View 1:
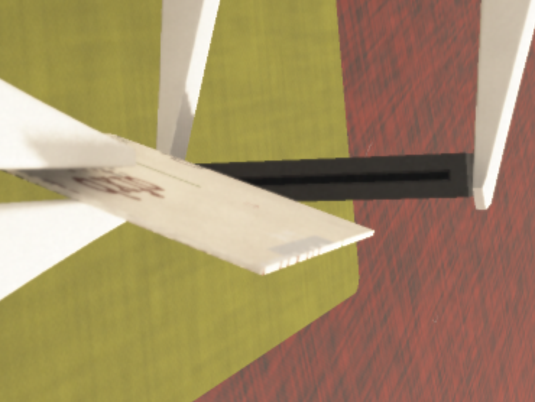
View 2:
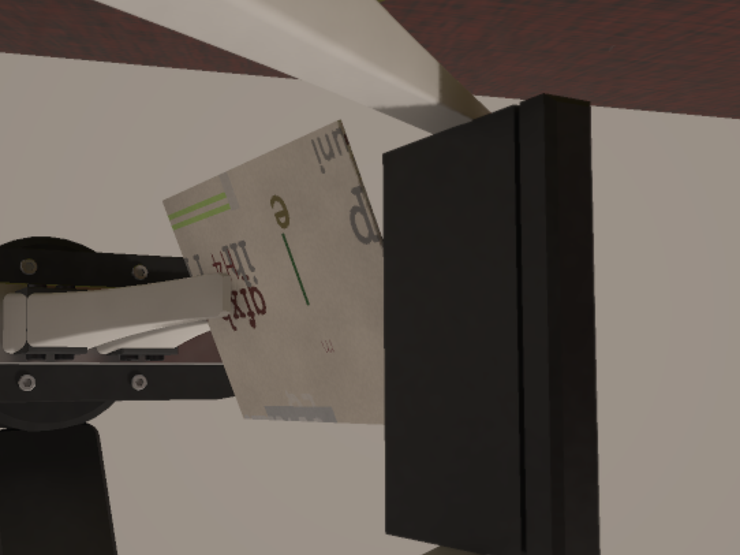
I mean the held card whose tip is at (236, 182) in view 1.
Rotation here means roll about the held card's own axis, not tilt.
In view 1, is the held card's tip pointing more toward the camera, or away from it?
Away

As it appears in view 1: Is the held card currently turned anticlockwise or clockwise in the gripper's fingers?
Clockwise

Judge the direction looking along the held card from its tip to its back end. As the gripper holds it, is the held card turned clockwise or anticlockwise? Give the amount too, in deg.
Anticlockwise, 22 degrees

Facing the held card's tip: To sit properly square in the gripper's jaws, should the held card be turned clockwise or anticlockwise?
Clockwise
